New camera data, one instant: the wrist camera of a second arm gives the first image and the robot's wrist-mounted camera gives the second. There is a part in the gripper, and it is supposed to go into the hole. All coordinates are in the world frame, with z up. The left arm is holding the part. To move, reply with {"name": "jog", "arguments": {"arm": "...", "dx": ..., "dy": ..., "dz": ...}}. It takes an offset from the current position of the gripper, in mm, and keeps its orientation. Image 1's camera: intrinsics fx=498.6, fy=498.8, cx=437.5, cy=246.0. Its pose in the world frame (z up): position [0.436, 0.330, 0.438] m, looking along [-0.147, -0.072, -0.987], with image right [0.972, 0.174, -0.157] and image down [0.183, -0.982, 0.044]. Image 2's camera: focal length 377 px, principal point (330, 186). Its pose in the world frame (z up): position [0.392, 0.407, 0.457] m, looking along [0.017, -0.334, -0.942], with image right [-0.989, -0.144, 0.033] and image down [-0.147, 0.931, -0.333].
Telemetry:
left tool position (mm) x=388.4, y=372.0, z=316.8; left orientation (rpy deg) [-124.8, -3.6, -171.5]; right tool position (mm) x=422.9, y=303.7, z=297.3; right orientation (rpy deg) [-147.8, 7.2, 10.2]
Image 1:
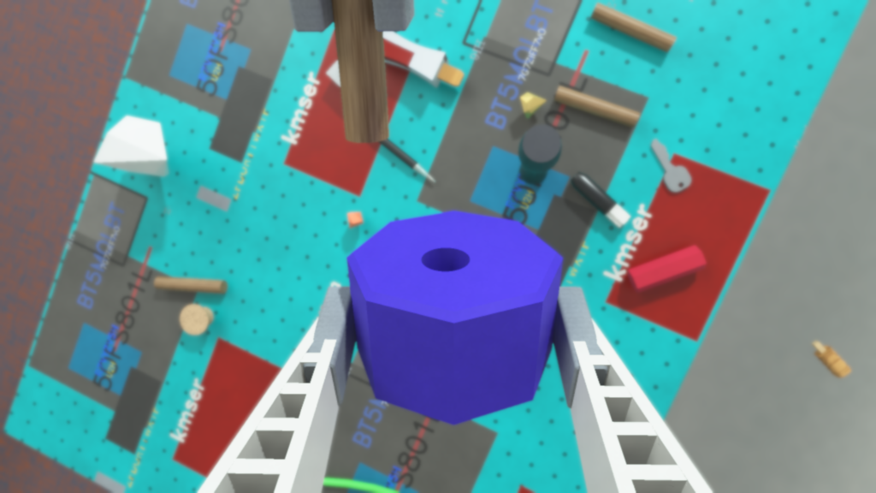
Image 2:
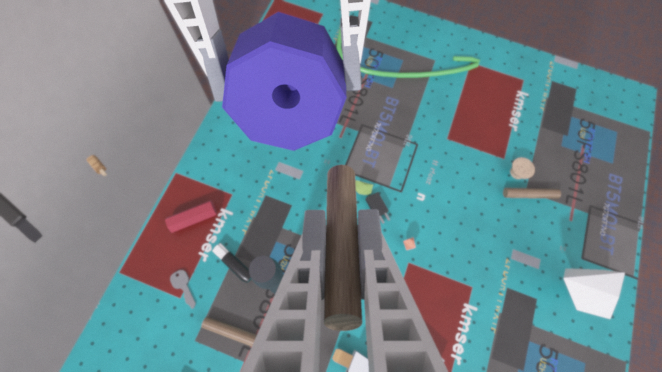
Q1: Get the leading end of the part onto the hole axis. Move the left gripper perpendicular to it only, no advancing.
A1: {"name": "jog", "arguments": {"arm": "left", "dx": 26.4, "dy": -6.7, "dz": 20.7}}

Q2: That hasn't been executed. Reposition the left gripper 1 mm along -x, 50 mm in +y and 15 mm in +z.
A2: {"name": "jog", "arguments": {"arm": "left", "dx": -1.0, "dy": 50.0, "dz": 15.0}}

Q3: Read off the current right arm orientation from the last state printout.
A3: [-147.8, 7.2, 10.2]
